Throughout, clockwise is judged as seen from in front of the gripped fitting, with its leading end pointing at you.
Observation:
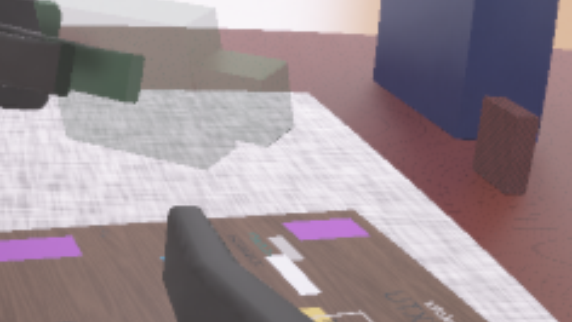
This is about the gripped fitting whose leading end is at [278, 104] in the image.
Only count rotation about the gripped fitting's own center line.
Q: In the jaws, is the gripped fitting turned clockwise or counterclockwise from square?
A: Counterclockwise
